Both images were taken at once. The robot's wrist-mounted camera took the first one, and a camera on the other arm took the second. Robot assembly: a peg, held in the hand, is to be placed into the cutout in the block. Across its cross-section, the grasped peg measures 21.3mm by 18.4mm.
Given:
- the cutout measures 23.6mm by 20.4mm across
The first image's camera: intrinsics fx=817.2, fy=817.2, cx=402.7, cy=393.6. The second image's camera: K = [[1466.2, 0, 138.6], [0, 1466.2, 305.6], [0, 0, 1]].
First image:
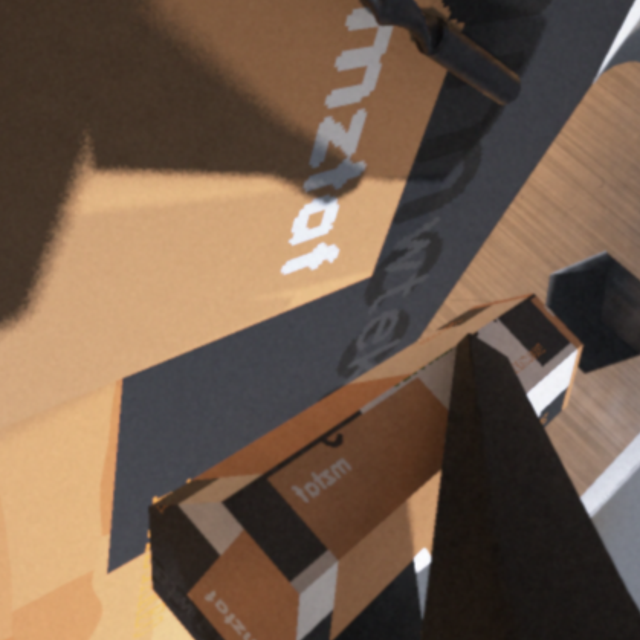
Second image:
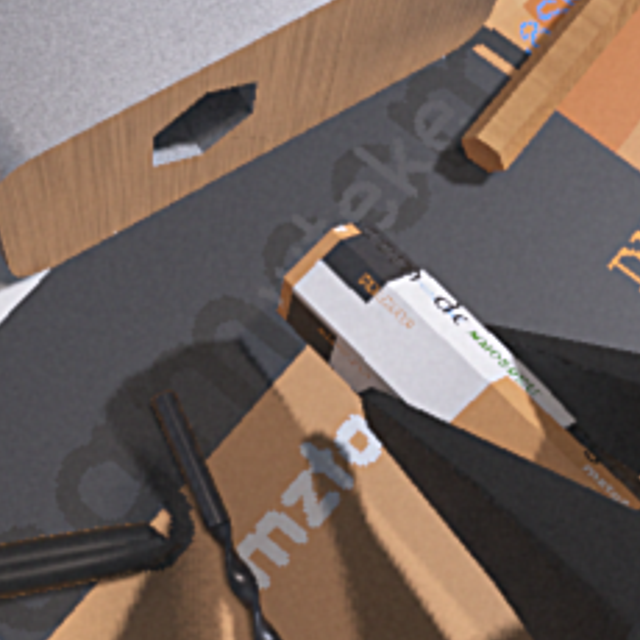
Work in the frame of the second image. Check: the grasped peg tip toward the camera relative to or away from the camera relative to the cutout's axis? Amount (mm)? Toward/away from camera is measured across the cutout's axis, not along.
1.9 mm toward
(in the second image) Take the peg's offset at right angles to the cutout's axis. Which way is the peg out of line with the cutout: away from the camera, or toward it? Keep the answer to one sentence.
It is out of line toward the camera.
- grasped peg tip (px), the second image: x=322, y=266
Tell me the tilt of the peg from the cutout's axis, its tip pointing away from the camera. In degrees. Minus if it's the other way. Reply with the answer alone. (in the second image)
+5
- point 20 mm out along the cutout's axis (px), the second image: x=265, y=218
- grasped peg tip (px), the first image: x=520, y=355
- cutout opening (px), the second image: x=204, y=124
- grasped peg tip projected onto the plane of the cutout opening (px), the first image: x=596, y=334
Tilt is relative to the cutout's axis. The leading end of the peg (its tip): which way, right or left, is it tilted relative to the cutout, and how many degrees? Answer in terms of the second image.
Left, 11°
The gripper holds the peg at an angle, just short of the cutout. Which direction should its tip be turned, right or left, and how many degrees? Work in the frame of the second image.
Right, 11 degrees
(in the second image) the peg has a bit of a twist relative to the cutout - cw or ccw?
cw
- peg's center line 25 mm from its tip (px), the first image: x=441, y=417
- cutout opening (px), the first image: x=594, y=313
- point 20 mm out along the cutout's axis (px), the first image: x=551, y=323
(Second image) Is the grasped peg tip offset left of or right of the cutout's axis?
right
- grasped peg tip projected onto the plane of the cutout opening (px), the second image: x=219, y=109
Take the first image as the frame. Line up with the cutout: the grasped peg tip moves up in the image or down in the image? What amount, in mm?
3.8 mm up
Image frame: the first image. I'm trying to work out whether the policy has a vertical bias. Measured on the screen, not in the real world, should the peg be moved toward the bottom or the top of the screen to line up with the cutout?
Top
